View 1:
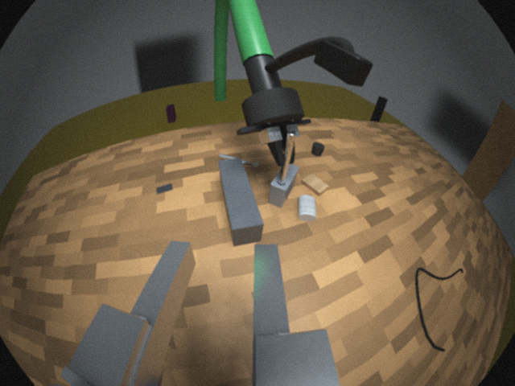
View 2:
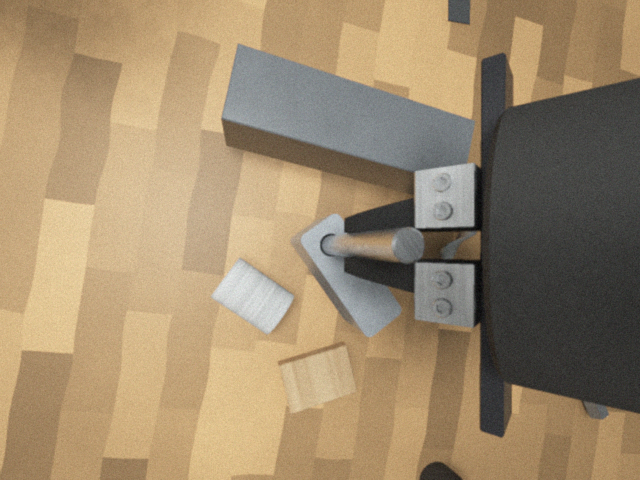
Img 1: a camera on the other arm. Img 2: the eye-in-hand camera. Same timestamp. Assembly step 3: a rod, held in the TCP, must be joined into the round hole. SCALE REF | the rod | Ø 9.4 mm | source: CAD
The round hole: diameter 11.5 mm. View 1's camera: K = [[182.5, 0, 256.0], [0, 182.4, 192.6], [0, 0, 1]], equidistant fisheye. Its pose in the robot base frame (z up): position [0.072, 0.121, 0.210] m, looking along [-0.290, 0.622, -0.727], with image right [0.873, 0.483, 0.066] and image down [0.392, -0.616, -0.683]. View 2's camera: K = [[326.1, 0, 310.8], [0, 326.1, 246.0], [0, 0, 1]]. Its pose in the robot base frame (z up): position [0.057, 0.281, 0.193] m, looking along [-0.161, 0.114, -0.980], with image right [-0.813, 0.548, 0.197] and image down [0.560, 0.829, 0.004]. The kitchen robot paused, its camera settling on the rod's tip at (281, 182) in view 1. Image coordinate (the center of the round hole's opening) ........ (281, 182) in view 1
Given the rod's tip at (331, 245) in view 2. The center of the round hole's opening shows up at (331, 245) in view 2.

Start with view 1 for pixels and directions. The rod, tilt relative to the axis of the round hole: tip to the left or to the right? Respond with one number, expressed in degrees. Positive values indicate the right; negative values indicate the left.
0

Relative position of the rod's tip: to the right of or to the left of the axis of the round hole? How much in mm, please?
0.1 mm right
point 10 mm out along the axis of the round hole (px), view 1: (282, 177)
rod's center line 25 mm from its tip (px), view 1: (284, 168)
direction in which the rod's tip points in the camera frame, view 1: [-0.07, 0.68, 0.73]
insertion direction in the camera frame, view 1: [-0.07, 0.68, 0.73]
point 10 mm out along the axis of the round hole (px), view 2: (336, 245)
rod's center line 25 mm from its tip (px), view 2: (346, 245)
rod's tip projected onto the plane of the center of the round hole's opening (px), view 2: (330, 245)
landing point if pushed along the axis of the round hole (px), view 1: (281, 182)

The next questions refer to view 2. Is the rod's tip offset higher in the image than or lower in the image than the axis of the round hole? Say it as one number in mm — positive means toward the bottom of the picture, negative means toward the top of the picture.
0.0
